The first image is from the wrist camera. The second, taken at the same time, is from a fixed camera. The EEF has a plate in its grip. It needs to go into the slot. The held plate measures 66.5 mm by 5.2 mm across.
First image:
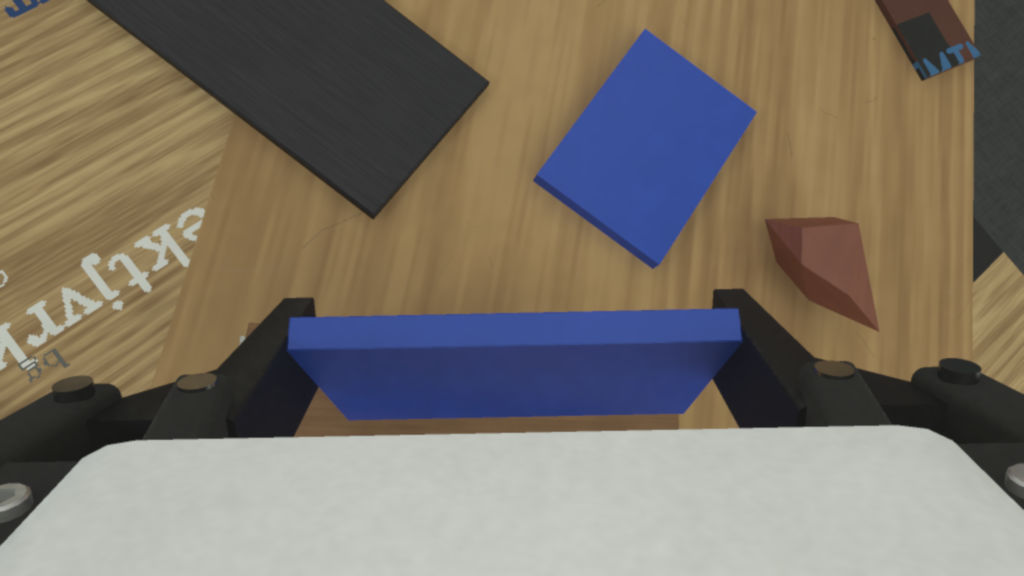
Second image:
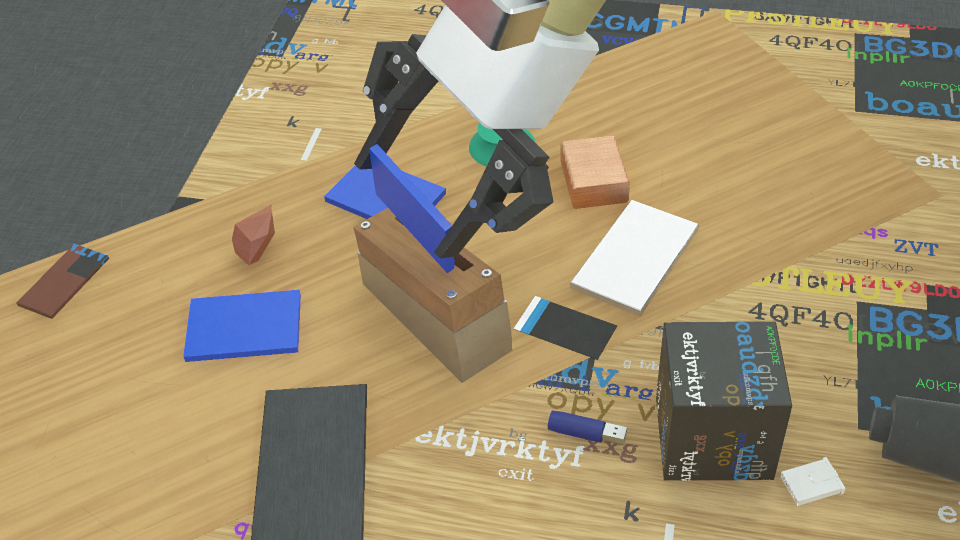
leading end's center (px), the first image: [515, 404]
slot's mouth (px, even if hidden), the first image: [492, 461]
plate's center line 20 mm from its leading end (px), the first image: [515, 377]
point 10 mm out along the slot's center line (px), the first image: [509, 458]
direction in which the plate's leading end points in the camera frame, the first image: [0.01, 0.38, 0.93]
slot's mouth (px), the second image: [433, 240]
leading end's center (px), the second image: [414, 230]
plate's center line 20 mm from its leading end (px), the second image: [412, 212]
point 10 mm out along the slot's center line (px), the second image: [430, 227]
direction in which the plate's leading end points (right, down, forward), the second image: [-0.01, 0.48, 0.88]
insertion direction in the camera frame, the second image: [0.12, 0.75, 0.65]
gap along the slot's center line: 13.6 mm
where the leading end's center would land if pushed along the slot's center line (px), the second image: [418, 249]
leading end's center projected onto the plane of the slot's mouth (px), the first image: [493, 411]

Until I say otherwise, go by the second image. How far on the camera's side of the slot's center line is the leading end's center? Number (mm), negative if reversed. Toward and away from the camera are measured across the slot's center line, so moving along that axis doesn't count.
4.9

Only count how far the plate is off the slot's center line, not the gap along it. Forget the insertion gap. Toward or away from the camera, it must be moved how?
Away from the camera

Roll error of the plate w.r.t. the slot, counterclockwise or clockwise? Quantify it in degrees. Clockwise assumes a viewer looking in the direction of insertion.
0 degrees

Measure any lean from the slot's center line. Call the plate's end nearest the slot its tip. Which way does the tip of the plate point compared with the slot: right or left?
Left

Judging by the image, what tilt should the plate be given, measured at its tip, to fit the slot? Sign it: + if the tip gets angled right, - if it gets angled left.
3°

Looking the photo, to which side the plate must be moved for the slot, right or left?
Right

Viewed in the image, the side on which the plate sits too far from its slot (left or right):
Left

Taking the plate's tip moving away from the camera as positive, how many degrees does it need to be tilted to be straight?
-22°

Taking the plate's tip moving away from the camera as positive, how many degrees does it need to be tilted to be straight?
-22°

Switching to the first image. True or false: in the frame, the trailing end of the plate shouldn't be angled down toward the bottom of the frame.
False
